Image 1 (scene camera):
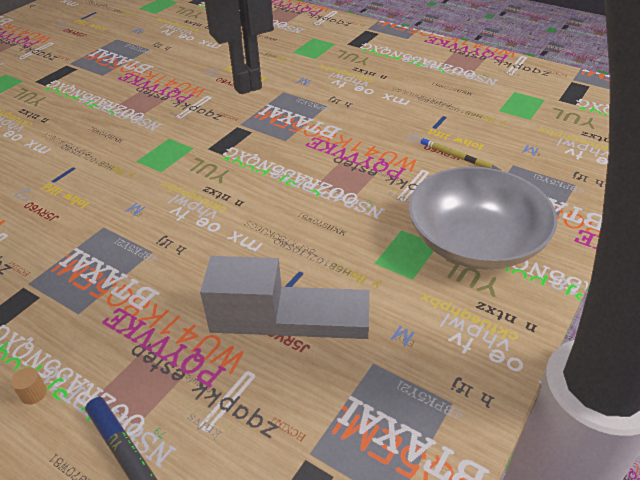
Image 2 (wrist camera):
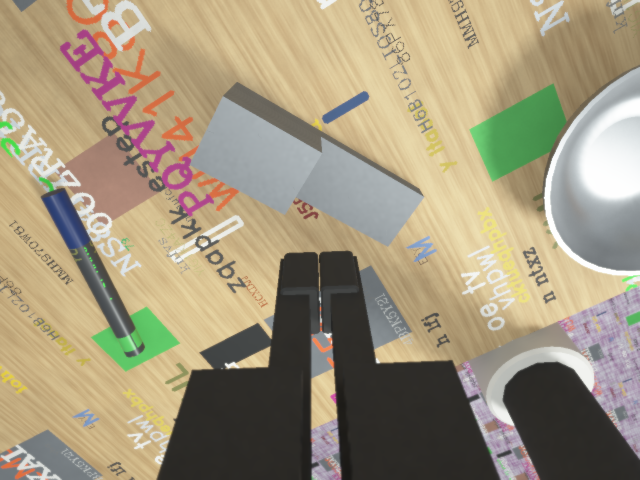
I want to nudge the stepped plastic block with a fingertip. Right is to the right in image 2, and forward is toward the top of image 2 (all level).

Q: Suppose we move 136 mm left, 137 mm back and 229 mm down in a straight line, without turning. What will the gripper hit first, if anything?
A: The table
